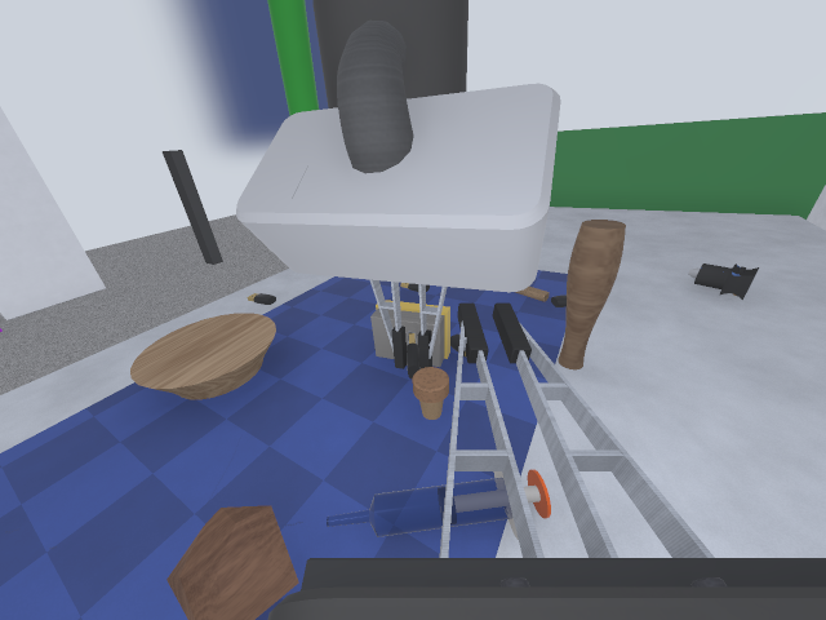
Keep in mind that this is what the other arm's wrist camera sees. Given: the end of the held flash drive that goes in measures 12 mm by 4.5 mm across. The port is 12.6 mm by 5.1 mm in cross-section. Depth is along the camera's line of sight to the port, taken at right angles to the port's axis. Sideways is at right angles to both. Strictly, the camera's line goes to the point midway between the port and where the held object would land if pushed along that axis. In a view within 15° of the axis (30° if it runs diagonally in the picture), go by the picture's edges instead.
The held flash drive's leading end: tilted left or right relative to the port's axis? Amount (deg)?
22° left
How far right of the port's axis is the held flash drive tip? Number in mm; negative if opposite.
0
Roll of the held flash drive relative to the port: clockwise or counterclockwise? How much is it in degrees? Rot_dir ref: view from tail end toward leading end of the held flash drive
0°
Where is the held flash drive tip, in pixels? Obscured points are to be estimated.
(412, 339)
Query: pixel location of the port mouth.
(411, 339)
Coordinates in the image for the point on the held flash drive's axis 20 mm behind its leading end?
(413, 358)
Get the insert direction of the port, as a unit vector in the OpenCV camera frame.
[0.34, -0.48, 0.81]
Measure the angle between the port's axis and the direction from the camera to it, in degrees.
39
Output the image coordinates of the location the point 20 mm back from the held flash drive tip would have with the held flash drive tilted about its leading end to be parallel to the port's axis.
(403, 354)
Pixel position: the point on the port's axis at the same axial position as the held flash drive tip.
(411, 340)
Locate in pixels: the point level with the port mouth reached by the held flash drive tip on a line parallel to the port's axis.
(412, 338)
